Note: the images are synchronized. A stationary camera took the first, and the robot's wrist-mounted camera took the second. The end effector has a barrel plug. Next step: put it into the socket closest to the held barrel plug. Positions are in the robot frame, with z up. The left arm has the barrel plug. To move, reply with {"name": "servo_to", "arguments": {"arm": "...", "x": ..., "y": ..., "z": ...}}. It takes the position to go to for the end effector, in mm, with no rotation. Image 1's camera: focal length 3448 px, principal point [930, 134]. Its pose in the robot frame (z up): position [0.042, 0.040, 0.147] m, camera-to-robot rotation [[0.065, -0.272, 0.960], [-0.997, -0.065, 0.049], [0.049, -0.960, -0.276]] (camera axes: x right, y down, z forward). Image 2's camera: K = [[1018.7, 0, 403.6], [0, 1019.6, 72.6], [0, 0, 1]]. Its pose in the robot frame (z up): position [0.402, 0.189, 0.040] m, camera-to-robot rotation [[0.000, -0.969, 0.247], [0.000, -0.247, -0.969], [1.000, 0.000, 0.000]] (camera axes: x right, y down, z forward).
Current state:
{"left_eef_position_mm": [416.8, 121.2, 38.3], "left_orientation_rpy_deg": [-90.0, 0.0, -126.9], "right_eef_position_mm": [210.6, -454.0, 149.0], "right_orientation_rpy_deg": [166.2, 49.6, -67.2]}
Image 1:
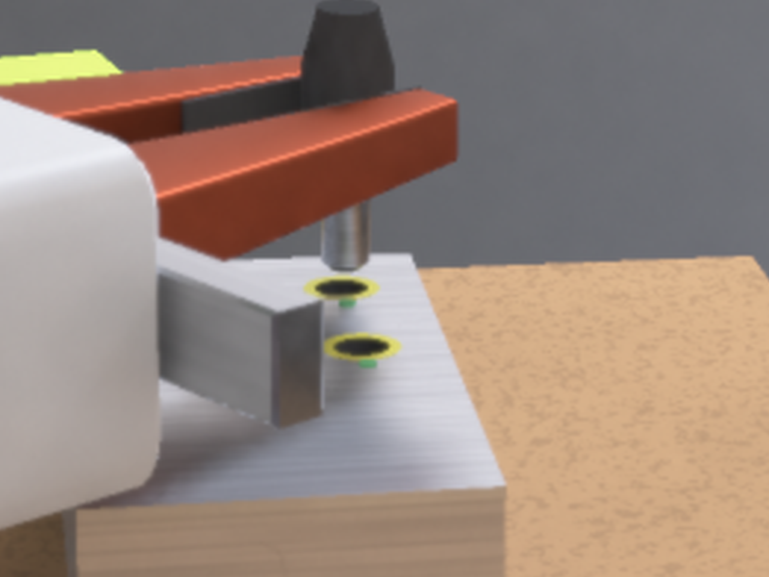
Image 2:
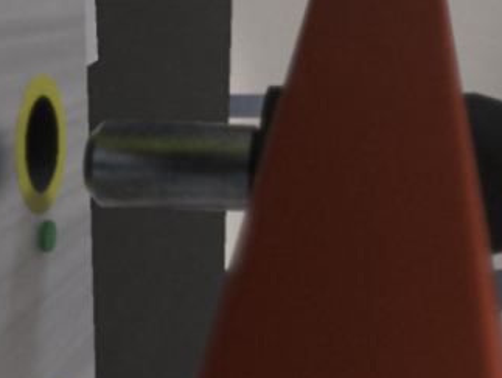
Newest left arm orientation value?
[-90.0, 0.0, -126.9]
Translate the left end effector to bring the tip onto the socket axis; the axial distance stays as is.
{"name": "servo_to", "arguments": {"arm": "left", "x": 417.8, "y": 121.9, "z": 38.3}}
